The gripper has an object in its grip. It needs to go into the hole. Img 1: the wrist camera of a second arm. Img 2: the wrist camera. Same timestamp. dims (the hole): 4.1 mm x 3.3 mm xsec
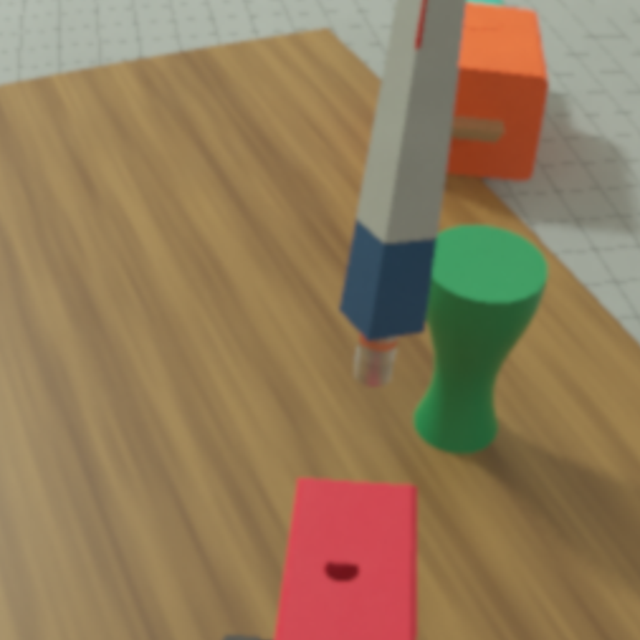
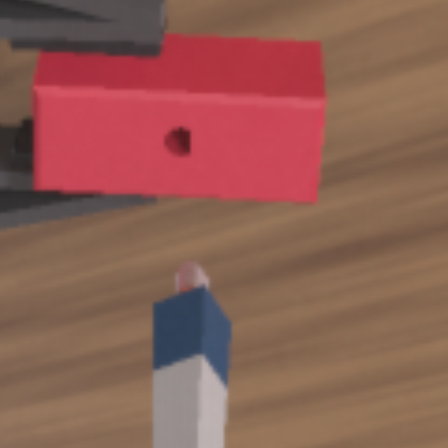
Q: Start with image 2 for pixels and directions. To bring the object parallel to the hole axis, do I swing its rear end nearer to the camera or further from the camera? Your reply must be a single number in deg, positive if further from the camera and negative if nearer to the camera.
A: -5
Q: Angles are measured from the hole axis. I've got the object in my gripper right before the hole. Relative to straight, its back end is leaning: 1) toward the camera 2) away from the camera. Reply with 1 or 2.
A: 2
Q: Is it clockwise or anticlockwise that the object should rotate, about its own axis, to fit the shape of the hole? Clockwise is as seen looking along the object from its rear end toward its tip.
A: Clockwise
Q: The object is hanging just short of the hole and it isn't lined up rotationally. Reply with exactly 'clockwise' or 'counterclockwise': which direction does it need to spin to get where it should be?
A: clockwise
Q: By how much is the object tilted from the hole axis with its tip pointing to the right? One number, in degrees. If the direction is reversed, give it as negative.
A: -1
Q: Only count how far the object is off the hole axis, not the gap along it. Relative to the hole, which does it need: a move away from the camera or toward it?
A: toward
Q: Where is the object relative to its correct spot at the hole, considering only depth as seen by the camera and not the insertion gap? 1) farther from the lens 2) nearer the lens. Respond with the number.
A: 1
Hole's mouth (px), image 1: (341, 570)
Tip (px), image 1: (371, 377)
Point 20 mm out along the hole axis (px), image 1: (351, 427)
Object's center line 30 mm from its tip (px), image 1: (417, 97)
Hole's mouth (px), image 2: (180, 142)
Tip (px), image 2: (193, 273)
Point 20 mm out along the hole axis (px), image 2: (175, 234)
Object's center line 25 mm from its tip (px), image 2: (188, 438)
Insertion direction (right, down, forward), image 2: [0.08, -0.58, 0.81]
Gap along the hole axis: 24.9 mm
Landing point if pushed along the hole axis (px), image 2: (199, 155)
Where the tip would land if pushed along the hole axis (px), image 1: (358, 557)
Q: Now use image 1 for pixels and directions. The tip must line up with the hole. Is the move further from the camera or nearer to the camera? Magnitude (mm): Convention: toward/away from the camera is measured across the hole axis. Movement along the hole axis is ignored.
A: Nearer, 2.3 mm
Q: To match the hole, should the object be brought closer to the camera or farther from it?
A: Closer
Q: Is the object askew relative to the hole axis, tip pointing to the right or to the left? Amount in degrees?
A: Left, 5°
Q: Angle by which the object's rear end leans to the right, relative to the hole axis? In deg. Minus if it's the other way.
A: 5
